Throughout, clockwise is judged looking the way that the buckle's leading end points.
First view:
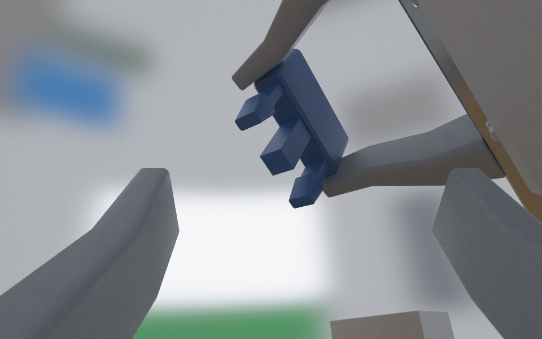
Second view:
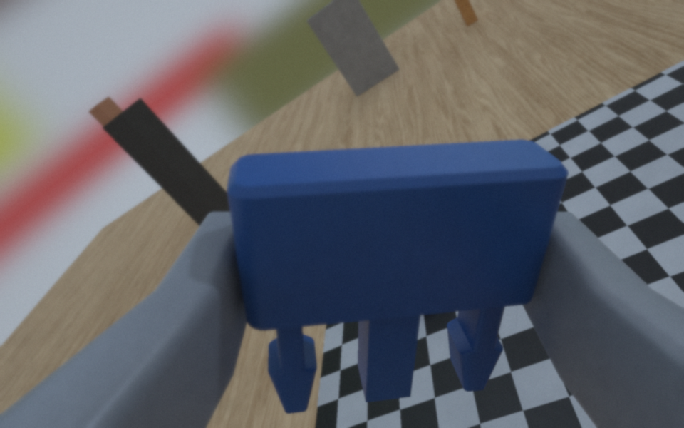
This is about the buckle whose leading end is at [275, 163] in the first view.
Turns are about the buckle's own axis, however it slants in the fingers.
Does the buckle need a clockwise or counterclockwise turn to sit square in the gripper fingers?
clockwise
